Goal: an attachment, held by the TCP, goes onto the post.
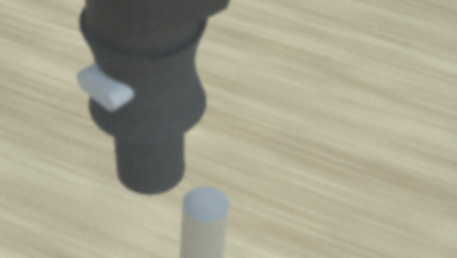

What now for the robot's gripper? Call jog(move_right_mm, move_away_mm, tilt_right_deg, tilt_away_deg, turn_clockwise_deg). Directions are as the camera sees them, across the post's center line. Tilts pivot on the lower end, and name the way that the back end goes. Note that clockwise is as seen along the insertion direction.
jog(11.3, -4.4, 2, 0, 0)
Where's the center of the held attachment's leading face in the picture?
(150, 170)
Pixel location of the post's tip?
(205, 204)
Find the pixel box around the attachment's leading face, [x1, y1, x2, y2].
[116, 146, 185, 196]
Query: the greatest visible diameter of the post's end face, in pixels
47 px
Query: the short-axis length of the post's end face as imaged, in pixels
36 px
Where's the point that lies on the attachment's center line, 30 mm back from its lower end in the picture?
(145, 55)
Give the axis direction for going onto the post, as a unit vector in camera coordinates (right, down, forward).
[0.01, 0.64, 0.77]
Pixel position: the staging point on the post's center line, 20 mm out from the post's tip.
(211, 134)
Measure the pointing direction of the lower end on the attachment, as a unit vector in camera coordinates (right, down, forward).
[0.06, 0.65, 0.76]
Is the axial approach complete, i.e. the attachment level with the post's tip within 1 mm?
no
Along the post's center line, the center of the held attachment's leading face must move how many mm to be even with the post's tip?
4.5 mm
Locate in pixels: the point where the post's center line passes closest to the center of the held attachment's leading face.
(206, 189)
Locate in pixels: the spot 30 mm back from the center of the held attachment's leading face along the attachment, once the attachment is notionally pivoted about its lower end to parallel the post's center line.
(152, 56)
